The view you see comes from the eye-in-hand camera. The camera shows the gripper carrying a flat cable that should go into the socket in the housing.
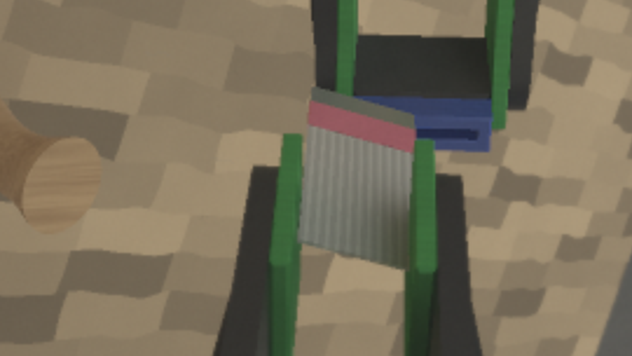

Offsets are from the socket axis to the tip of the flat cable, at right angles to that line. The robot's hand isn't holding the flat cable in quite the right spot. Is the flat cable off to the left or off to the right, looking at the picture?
It's off to the left.
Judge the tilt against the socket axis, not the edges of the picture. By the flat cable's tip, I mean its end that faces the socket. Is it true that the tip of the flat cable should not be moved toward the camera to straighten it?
No
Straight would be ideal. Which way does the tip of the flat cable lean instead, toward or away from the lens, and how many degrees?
Away from the lens, 3°
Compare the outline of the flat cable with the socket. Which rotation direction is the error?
Clockwise
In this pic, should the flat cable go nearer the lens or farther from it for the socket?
Farther
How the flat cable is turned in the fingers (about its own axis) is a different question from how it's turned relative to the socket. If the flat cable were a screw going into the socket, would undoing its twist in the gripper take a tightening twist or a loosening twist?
It would take a loosening twist of 15 degrees.
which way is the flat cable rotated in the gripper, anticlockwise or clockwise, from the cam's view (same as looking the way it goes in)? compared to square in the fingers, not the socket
clockwise
